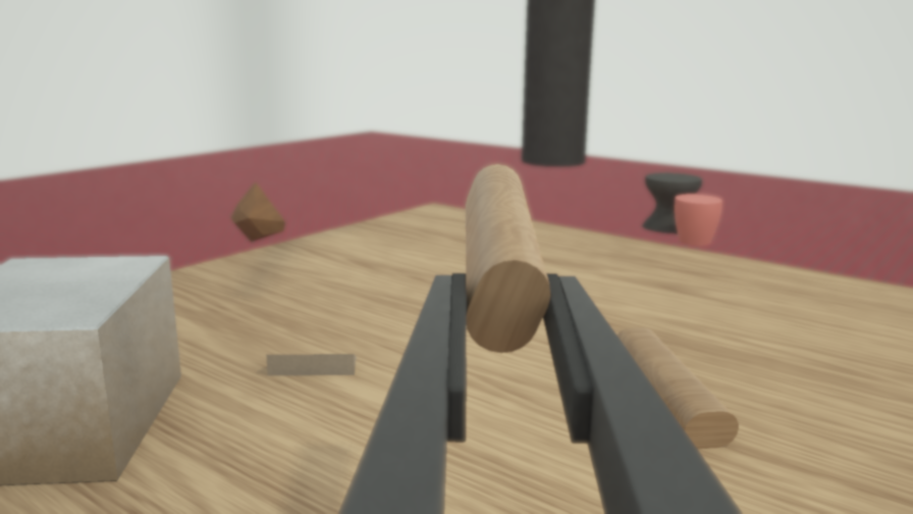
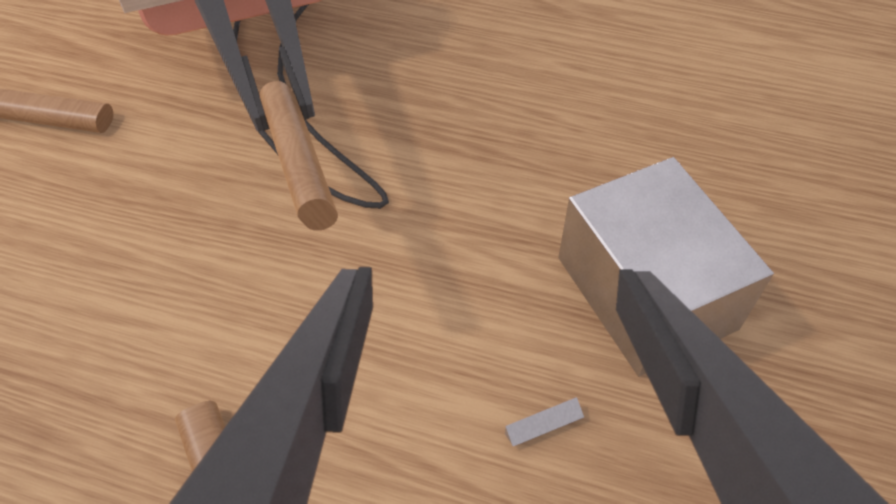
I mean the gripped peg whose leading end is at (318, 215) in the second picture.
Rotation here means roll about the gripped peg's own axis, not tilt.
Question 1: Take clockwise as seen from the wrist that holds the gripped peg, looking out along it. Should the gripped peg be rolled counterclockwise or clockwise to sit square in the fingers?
Counterclockwise
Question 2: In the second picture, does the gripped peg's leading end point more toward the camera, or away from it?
Toward
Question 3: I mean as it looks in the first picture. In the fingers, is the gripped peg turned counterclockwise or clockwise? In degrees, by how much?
20° clockwise
